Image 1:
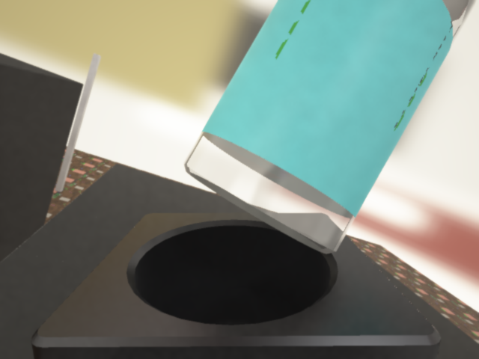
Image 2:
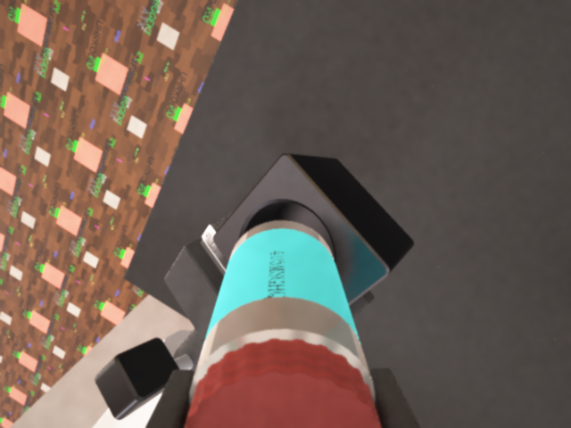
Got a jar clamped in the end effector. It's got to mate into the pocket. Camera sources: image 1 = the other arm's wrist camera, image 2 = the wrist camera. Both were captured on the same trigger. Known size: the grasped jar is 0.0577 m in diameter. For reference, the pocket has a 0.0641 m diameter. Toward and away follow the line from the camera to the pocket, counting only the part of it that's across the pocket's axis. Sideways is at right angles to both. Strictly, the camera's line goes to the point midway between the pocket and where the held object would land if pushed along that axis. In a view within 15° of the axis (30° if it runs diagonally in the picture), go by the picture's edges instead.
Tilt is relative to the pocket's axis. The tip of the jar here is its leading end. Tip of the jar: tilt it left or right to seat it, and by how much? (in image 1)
Right by 30°
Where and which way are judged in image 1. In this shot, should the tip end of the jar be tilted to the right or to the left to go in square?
It should be tilted to the right.
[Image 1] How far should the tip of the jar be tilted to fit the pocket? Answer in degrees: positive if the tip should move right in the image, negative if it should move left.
+30°
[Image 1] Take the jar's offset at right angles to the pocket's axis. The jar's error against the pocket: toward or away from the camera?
Away
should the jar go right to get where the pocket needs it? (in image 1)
no
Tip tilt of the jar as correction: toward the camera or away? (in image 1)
As correction, the tip should be tilted 14° away from the camera.
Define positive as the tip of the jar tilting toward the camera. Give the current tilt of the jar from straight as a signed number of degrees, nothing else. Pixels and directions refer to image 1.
14
